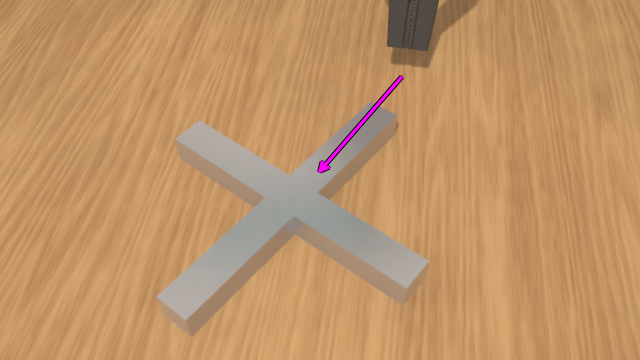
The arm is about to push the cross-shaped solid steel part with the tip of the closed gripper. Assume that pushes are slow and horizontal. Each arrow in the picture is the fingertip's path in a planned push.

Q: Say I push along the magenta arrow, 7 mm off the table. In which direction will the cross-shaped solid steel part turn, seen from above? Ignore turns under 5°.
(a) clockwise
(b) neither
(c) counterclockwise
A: b

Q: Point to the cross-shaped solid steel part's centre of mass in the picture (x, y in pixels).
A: [292, 204]
